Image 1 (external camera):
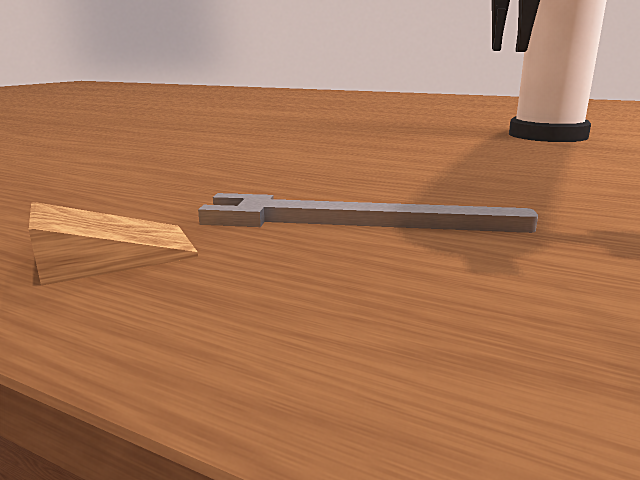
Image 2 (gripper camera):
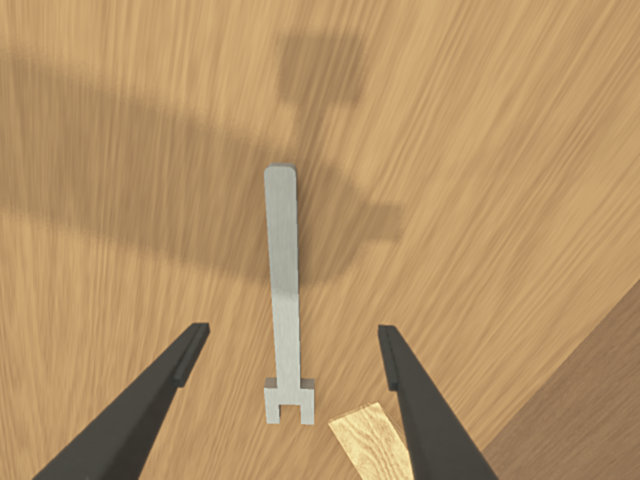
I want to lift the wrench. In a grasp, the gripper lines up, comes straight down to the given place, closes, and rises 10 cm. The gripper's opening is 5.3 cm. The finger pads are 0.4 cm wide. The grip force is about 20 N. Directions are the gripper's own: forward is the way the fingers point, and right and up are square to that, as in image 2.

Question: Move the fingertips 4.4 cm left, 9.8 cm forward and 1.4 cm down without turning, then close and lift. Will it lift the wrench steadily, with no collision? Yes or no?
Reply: No

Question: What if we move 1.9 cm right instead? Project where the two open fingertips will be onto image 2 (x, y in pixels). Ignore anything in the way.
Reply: (269, 327) and (437, 329)

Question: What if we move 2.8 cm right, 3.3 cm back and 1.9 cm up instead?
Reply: (282, 361) and (550, 365)

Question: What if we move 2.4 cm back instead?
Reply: (179, 389) and (390, 393)

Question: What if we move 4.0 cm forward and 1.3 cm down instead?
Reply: (243, 291) and (362, 292)

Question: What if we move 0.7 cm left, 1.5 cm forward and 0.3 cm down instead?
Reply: (204, 305) and (350, 307)

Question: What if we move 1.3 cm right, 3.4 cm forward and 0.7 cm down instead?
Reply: (270, 285) and (396, 286)

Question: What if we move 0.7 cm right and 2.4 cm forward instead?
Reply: (247, 285) and (385, 286)

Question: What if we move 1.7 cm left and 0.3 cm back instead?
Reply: (153, 333) and (324, 335)
